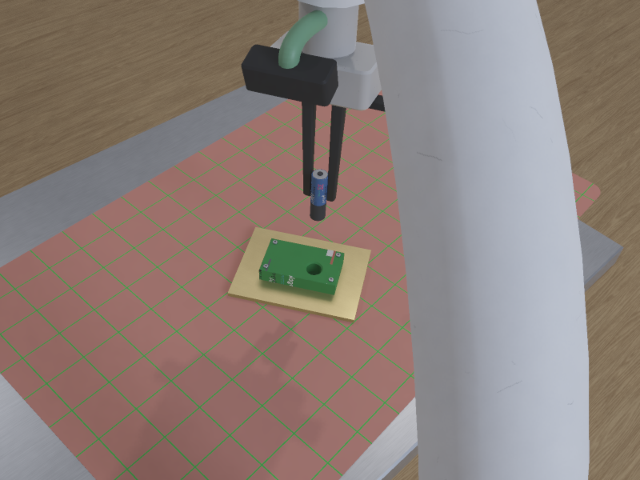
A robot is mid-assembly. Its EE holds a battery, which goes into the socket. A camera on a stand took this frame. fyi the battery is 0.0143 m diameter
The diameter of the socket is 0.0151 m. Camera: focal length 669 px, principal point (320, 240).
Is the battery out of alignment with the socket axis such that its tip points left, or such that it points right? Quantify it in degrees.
0 degrees
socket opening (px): (313, 268)
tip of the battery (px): (317, 215)
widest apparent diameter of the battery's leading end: 16 px
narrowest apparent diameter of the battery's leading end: 11 px
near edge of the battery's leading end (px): (317, 221)
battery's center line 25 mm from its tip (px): (318, 195)
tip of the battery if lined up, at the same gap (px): (317, 215)
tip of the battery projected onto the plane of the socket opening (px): (314, 268)
